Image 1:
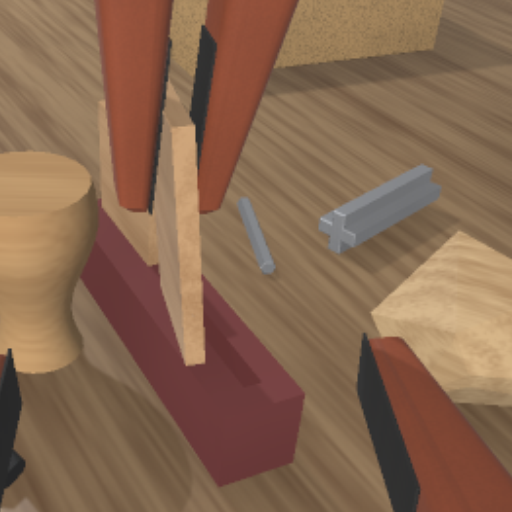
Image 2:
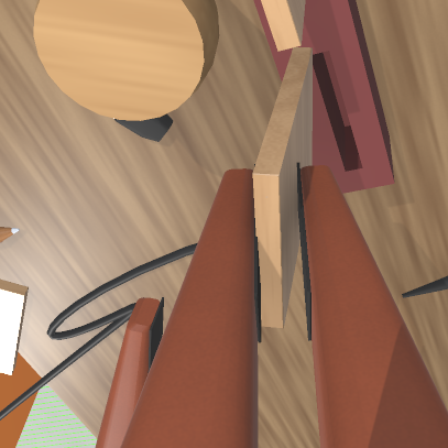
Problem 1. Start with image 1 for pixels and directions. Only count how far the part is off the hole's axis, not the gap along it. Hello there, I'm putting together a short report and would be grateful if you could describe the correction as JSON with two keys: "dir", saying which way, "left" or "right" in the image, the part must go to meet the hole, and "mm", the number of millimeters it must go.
{"dir": "right", "mm": 11.0}
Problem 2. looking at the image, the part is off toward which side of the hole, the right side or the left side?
the left side
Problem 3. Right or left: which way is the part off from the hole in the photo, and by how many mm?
Left, 11.0 mm
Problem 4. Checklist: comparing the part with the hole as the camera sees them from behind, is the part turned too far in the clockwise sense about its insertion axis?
Yes
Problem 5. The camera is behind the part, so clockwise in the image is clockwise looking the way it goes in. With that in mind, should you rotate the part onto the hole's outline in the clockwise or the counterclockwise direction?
Rotate it in the counterclockwise direction.
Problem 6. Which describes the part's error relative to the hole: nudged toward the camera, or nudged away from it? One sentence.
It's nudged away from the camera.
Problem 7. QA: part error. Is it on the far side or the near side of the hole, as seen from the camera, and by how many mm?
Far side, 0.7 mm
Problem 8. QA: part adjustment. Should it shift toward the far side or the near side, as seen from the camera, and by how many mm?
Near side, 0.7 mm
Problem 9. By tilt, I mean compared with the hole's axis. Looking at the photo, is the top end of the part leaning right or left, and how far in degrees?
Left, 5°
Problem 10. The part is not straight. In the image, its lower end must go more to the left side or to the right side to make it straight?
left
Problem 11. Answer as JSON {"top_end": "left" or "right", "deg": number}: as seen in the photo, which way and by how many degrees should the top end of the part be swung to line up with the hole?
{"top_end": "right", "deg": 5}
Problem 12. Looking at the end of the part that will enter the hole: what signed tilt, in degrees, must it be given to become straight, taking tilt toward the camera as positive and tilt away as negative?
-4°
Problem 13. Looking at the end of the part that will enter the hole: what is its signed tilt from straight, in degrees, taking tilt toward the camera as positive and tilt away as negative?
4°
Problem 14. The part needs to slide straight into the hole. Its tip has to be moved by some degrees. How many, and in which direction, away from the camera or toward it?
4 degrees, away from the camera.
